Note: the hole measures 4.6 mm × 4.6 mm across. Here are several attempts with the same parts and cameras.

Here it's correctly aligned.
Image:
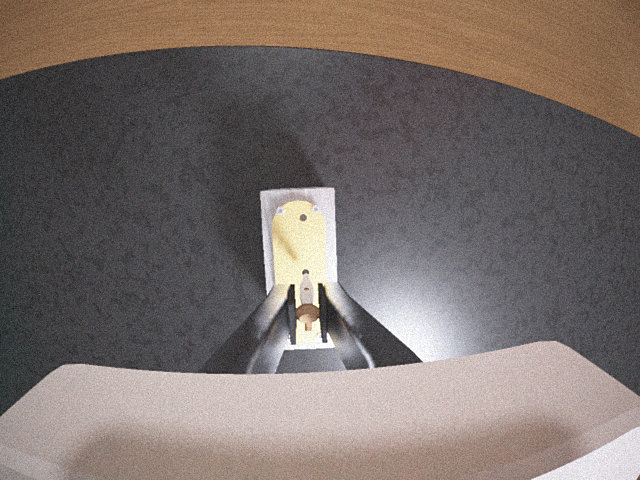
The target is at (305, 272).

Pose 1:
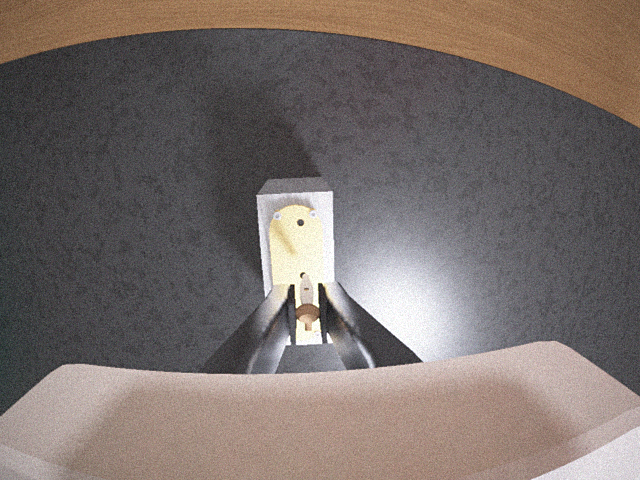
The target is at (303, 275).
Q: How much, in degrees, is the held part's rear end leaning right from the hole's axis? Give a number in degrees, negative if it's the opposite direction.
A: 0
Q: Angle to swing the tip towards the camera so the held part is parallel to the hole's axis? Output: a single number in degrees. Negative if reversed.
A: 7
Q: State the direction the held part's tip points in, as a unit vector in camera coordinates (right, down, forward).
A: [-0.04, -0.17, 0.98]

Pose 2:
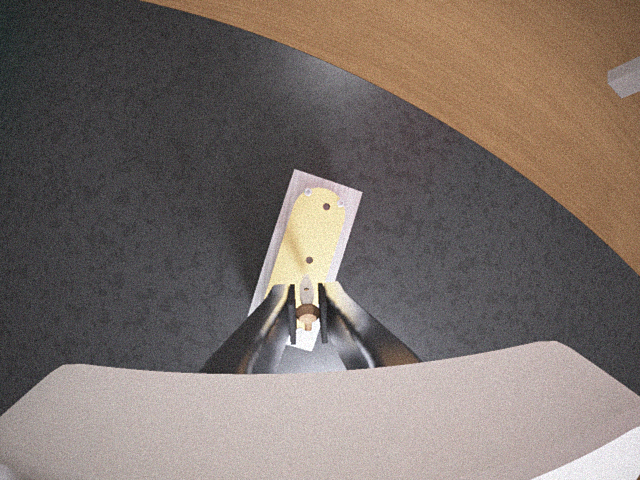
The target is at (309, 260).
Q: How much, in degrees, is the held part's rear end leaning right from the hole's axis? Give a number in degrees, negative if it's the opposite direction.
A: -4
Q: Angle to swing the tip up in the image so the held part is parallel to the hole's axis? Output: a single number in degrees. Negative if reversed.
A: -10
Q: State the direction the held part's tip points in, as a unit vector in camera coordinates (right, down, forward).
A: [-0.04, -0.17, 0.98]

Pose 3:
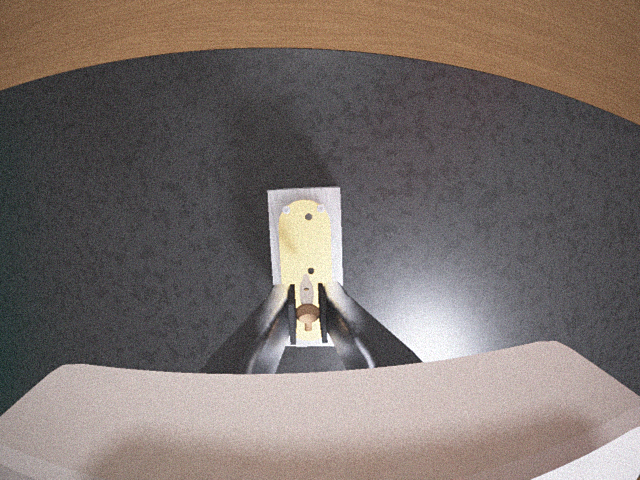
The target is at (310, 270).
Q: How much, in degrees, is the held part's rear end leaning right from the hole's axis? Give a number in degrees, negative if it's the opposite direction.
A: 5
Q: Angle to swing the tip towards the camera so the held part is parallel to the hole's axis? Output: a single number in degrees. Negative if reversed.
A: 2
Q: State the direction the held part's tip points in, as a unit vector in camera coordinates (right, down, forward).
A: [-0.04, -0.17, 0.98]

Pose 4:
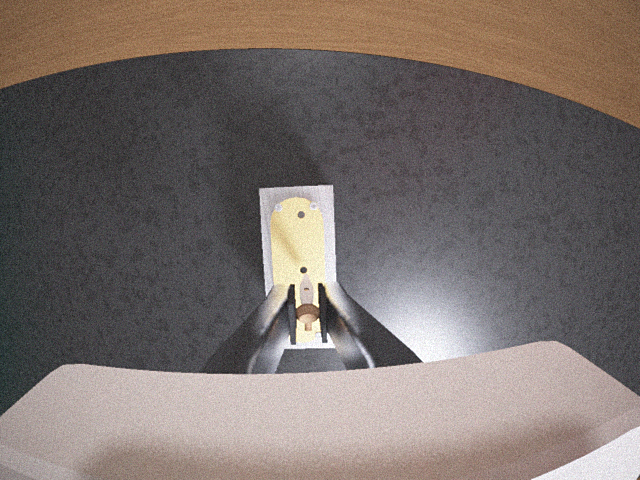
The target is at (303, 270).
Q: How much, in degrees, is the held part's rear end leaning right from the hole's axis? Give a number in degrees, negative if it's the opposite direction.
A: 4
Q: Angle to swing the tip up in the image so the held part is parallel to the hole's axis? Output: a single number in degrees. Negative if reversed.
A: -1
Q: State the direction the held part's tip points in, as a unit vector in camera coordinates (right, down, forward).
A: [-0.04, -0.17, 0.98]

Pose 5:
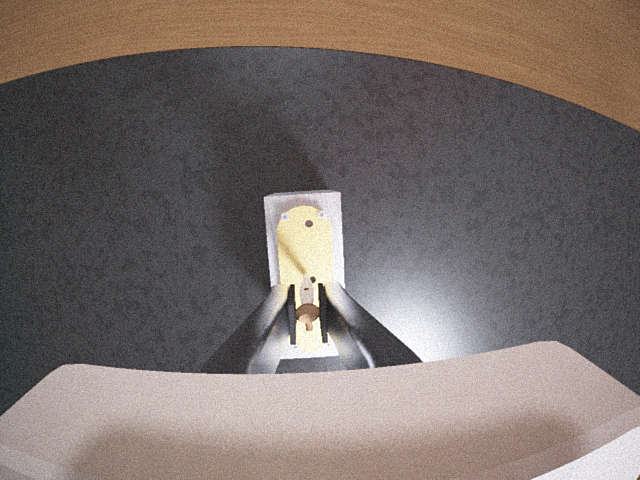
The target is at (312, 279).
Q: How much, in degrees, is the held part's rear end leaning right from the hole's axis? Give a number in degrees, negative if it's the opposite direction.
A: 0
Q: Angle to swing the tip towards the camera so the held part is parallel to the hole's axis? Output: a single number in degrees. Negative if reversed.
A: 0
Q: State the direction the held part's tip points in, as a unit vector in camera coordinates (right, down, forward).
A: [-0.03, -0.17, 0.99]

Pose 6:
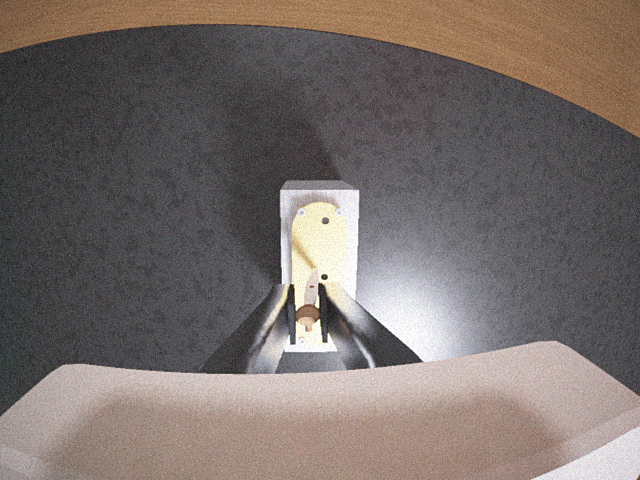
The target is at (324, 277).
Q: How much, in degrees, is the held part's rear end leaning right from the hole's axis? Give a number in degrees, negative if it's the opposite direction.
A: -6
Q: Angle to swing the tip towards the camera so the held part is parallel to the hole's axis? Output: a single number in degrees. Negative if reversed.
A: 1
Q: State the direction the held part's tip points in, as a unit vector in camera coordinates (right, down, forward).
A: [0.06, -0.25, 0.97]

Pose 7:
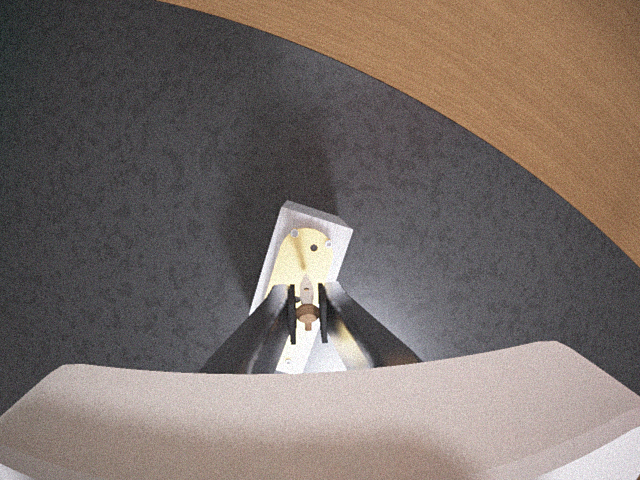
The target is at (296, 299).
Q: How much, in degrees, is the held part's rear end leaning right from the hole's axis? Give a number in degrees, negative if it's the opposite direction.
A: 0
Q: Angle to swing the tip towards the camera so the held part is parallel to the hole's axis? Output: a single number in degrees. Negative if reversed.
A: 0
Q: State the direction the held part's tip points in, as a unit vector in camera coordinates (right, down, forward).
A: [-0.04, -0.17, 0.98]
